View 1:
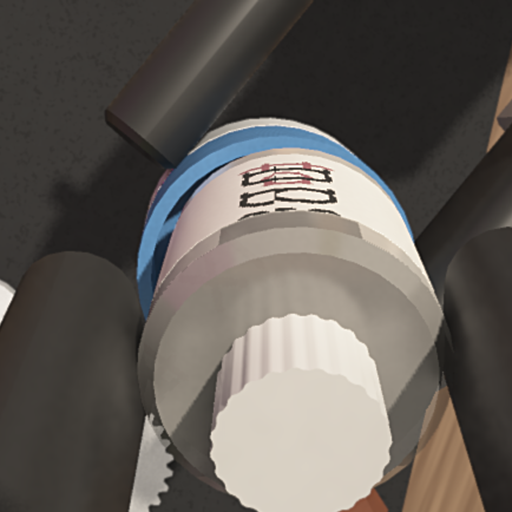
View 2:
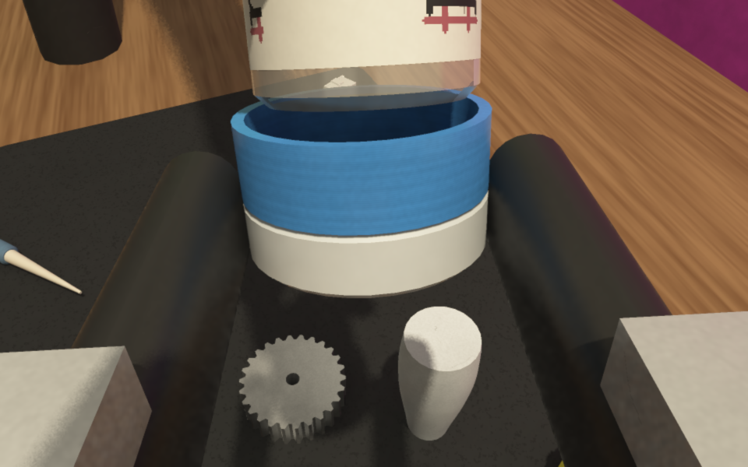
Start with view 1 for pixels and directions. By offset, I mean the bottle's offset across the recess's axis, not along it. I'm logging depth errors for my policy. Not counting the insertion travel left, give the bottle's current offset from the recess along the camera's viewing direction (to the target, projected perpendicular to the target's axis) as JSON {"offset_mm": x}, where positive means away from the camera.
{"offset_mm": -2}

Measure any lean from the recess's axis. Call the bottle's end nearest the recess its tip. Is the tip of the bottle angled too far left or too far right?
Too far right

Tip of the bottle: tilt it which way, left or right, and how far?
6° to the left

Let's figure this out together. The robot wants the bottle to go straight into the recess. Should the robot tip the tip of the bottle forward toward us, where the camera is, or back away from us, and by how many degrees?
Back away from us, 4 degrees.

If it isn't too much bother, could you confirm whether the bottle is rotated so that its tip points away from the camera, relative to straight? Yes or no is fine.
No

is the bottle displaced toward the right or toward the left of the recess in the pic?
toward the right

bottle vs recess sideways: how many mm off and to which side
2 mm, right
